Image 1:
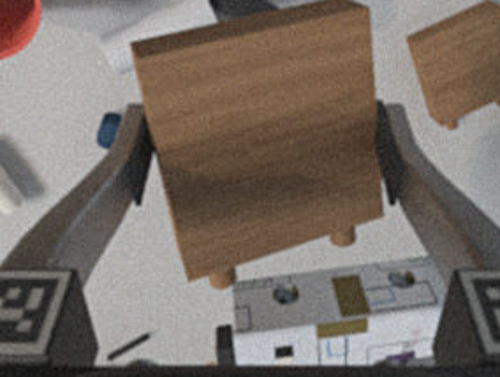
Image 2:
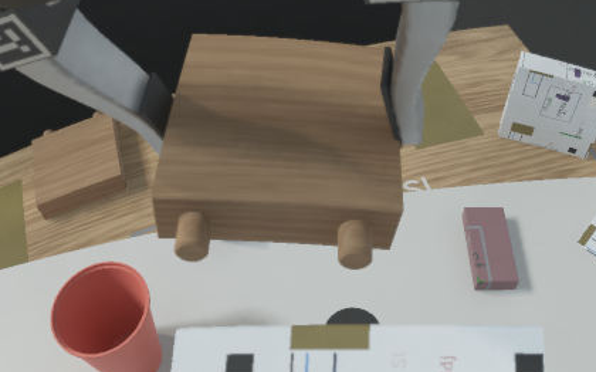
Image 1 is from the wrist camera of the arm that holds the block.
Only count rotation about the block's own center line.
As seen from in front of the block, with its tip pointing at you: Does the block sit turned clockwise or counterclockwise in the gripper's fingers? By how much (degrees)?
Clockwise, 19°
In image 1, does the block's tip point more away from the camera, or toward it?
Away
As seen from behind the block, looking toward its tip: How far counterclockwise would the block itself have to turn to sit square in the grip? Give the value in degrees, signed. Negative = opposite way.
-19
